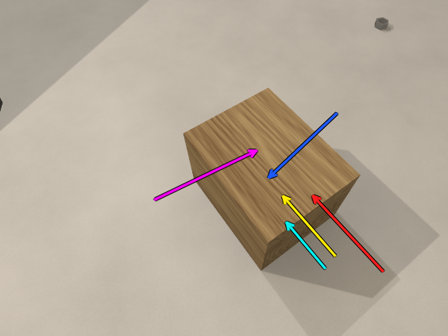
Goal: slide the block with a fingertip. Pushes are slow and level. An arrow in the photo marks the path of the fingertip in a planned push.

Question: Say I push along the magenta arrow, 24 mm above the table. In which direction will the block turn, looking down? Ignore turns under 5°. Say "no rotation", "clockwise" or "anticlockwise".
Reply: clockwise
